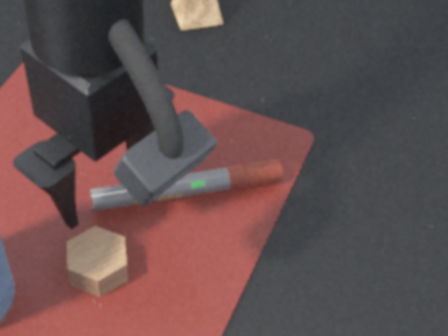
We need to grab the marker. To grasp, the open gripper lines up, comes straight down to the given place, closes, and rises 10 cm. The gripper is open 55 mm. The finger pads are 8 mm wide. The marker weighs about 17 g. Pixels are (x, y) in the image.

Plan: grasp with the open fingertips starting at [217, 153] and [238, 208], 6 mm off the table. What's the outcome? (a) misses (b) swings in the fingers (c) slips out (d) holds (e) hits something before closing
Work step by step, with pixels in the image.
Way in: clear.
The fingers overlap it by 10 mm from their tips.
Width at the pads: 15 mm
Once gripped, the pads press on it head-on.
Weight: about 17 g
Center of mass: [187, 184], 30 mm horizontally from the middle of where it's gripped
The pads can hold that.
Answer: d
